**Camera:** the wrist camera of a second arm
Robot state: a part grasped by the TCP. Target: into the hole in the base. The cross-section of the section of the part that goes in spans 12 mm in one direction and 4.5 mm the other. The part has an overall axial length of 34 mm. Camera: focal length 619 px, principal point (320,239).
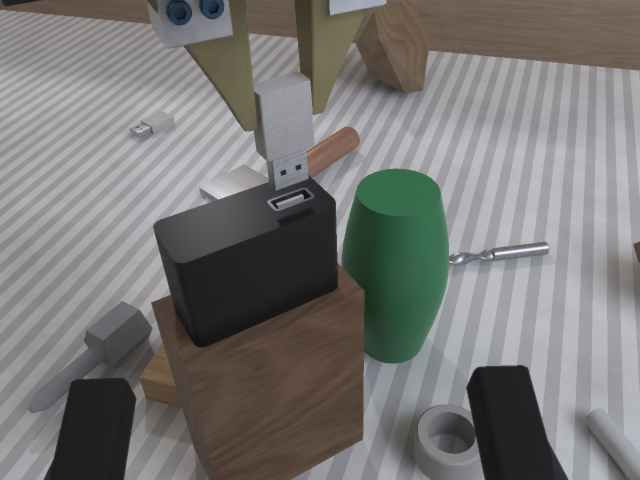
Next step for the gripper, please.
It's lined up and straight, so guide it straight in.
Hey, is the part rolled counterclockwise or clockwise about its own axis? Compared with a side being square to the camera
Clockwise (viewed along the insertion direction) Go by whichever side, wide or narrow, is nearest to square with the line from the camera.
counterclockwise
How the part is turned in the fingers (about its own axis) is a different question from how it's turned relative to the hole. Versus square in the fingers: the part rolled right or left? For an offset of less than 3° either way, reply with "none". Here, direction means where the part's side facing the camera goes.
right
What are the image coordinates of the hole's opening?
(291,199)
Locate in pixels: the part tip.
(288,182)
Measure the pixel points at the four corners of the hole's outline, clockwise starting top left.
(269,201), (304,189), (312,196), (277,209)
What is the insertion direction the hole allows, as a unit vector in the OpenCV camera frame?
[0.04, 0.78, 0.63]
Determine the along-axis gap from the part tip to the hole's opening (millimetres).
6.7 mm
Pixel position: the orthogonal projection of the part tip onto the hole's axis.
(289,181)
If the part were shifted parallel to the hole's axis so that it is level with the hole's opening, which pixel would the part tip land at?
(290,199)
